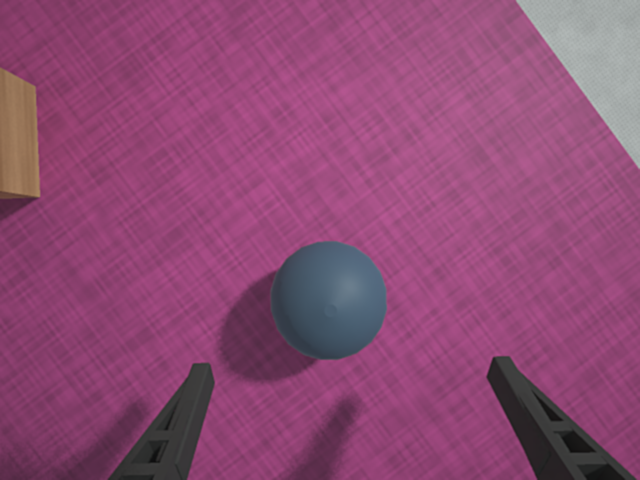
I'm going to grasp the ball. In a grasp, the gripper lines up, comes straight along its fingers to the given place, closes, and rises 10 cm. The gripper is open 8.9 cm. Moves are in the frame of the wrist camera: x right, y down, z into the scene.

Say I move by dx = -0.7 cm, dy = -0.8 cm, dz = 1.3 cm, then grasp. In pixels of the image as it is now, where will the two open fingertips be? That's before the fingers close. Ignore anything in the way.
[205, 335] and [451, 330]

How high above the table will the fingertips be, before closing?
3.8 cm

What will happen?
It slips out of the fingers as they lift.

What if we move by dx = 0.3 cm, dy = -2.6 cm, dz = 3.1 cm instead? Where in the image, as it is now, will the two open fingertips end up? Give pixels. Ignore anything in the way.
[244, 281] and [459, 276]

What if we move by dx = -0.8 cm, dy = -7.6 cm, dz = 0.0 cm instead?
[188, 137] and [463, 132]

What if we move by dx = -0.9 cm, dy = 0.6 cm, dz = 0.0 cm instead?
[184, 390] and [460, 384]
